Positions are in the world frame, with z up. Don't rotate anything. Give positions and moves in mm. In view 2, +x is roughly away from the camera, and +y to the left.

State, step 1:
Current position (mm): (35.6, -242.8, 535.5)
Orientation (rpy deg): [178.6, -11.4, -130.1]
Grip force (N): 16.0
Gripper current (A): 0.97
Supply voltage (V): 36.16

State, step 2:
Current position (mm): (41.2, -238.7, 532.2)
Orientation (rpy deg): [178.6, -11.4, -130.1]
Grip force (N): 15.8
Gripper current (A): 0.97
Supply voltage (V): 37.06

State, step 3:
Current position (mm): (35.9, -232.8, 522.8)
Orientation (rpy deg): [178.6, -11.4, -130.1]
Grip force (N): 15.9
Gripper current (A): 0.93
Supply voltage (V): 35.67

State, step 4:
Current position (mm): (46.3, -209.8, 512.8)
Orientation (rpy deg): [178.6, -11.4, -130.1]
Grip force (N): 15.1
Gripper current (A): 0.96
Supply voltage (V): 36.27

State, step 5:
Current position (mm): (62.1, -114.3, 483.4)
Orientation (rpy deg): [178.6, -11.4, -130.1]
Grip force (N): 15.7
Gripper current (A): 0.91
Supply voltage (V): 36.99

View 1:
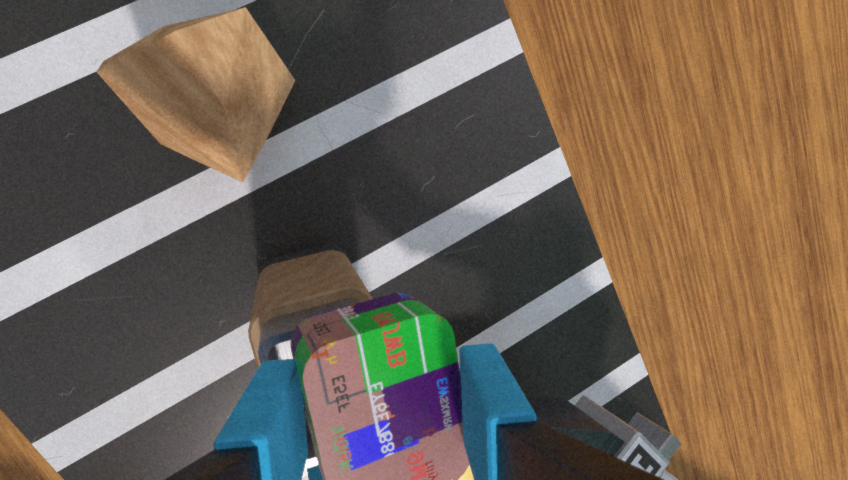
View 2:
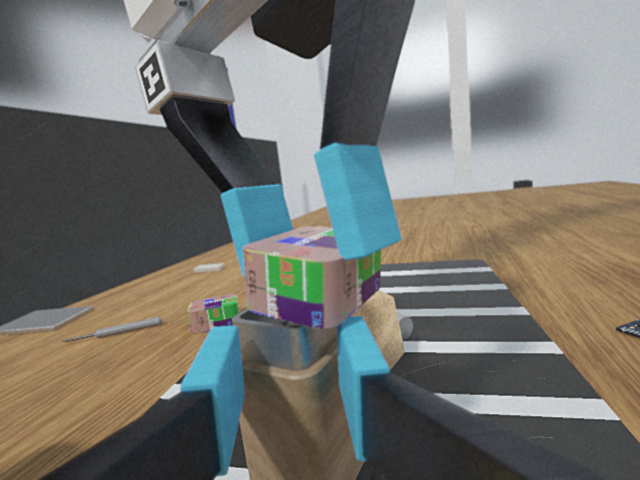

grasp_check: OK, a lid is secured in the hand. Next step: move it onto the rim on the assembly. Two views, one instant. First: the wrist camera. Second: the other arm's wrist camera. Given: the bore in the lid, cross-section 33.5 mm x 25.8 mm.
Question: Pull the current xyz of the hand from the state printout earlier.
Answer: (62.1, -114.3, 483.4)

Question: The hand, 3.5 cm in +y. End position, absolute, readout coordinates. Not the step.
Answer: (62.1, -79.3, 483.4)

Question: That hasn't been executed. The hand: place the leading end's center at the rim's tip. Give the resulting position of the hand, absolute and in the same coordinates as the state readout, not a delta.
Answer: (65.9, -106.6, 480.8)

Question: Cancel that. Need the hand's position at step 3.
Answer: (35.9, -232.8, 522.8)
